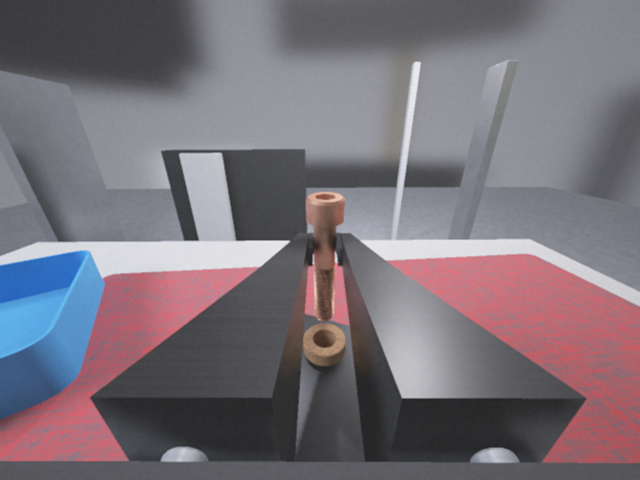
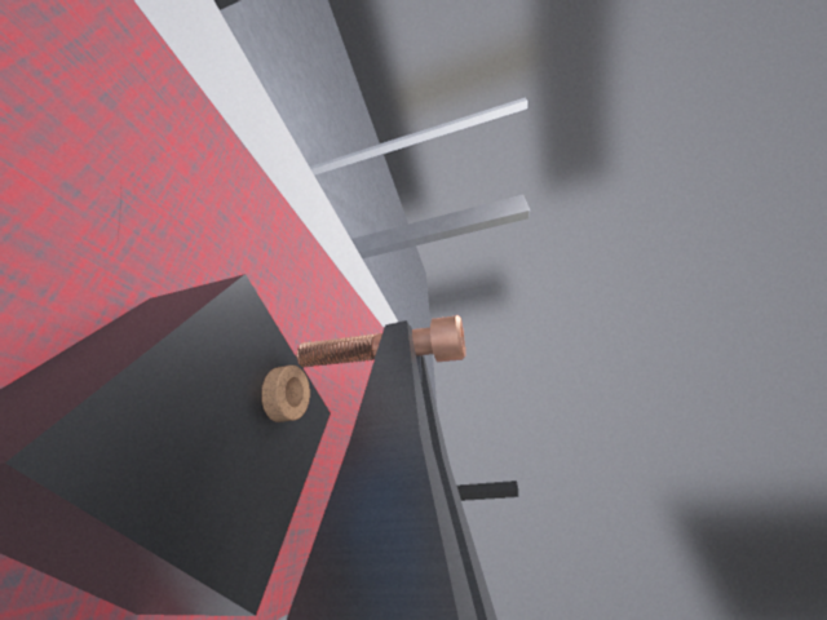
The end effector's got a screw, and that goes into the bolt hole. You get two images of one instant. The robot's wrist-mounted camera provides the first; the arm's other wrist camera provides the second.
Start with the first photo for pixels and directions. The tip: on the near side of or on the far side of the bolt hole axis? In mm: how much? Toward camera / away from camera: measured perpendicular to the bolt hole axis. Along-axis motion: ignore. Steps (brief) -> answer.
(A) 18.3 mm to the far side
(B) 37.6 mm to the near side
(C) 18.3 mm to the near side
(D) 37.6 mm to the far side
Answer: The first photo: tip at (323, 314), bolt hole at (324, 338)
The second photo: tip at (303, 355), bolt hole at (294, 391)
Let g be the gap along the axis, d the offset away from the first photo's camera, and s the offset to the right in the first photo
s ≈ -0.4 mm
In the first photo it looks 13.6 mm out along the axis: 0.69 g + 0.73 d = 13.6
In the second photo it looks -16.3 mm across the axis (down is positive): -0.88 d + 0.47 s = -16.3
Solving: g = 0.3 mm, d = 18.3 mm
Final answer: A

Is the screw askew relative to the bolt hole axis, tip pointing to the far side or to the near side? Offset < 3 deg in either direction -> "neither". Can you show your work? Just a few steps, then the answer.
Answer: Tip at (323, 314)
50 mm back along its center line: (324, 244)
If it were straight, that would be at (324, 241)
The difference has a component of 2.6 px to the near side
At about 0.78 px/mm, that's 2.6 / 0.78 = 3.3 mm
Its back end leans asin(3.3 / 50) = 4° that way, so its tip points to the far side
Final answer: far side

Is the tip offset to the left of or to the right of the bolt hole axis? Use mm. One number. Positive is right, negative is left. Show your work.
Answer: Tip at (323, 314), bolt hole at (324, 338)
Gap along the axis ≈ 0.5 mm
Pushed straight in, it lands at (323, 315)
Its miss has a component of 0.7 px left
Scale that way ≈ 1.7 px/mm
Offset = 0.7 / 1.7 = 0.4 mm
Final answer: -0.4
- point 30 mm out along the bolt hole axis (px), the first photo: (324, 293)
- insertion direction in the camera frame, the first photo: [0.00, 0.92, 0.40]
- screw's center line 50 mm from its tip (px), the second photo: (404, 343)
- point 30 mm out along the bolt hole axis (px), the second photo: (357, 382)
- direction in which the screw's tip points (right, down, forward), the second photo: [-0.96, 0.13, 0.24]
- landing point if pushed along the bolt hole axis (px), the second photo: (302, 355)

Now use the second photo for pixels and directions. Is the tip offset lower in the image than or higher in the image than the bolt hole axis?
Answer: higher

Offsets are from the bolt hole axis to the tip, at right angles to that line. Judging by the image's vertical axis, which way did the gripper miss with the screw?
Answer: Up
